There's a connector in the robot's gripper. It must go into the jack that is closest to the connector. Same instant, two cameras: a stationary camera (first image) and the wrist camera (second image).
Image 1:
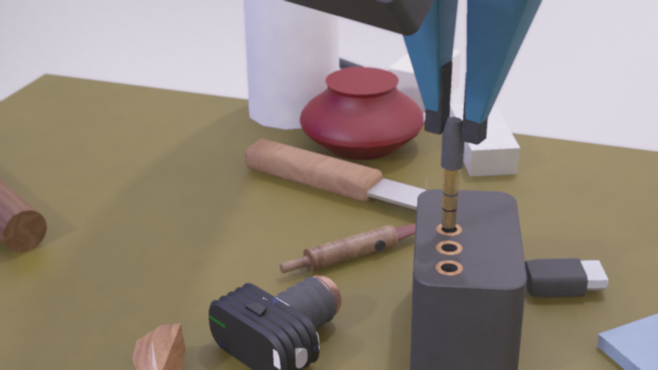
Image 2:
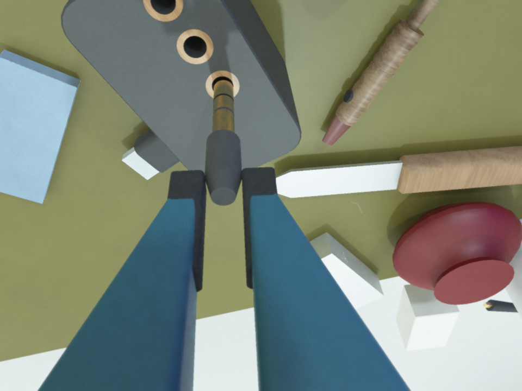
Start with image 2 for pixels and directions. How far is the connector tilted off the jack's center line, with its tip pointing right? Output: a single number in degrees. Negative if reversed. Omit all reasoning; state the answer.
0
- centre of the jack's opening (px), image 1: [449, 229]
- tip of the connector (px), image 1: [448, 226]
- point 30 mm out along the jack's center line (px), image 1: [452, 168]
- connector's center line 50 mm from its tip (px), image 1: [454, 122]
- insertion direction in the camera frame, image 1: [0.02, 0.88, 0.47]
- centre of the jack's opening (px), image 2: [222, 86]
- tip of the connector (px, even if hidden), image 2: [223, 87]
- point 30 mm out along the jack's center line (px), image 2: [223, 141]
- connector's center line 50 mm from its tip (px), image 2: [223, 193]
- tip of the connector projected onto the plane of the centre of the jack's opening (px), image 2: [223, 85]
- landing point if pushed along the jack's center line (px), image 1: [448, 229]
